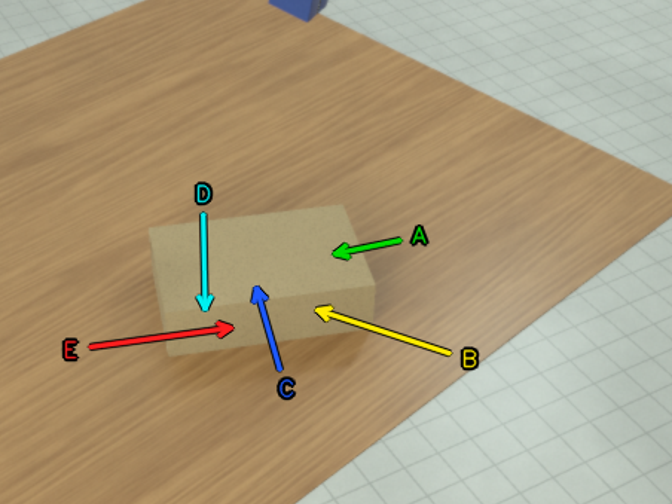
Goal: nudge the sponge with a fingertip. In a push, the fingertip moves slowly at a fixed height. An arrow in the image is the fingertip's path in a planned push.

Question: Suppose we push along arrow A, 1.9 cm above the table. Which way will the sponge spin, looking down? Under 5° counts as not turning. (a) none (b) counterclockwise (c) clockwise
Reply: a
